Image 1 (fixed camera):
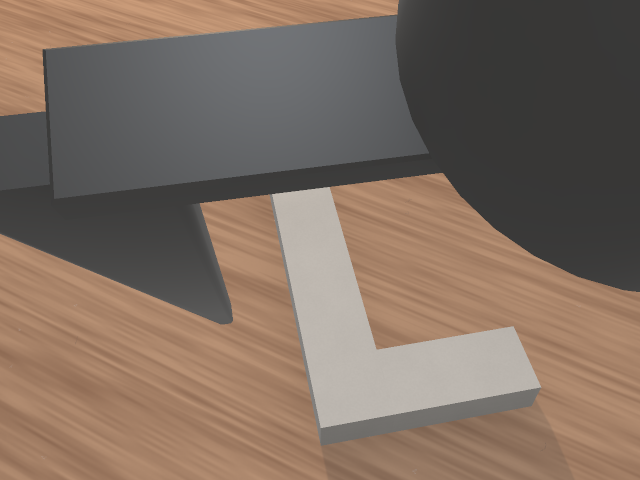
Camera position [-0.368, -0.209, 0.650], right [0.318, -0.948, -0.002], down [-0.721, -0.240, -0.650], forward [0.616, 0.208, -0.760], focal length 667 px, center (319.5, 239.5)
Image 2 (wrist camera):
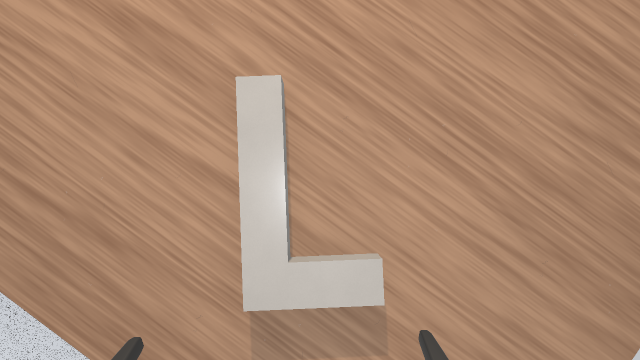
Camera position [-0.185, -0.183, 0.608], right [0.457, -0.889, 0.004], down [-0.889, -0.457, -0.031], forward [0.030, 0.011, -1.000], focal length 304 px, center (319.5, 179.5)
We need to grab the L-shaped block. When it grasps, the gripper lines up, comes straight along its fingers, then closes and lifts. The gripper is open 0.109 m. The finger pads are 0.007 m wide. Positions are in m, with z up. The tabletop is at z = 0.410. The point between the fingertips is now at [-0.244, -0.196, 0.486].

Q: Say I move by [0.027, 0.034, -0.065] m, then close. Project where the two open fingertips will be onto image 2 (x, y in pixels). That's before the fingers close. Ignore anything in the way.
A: [177, 222] and [354, 218]

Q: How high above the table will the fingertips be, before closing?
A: 0.011 m

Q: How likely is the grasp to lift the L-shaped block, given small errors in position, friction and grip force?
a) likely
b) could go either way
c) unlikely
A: a
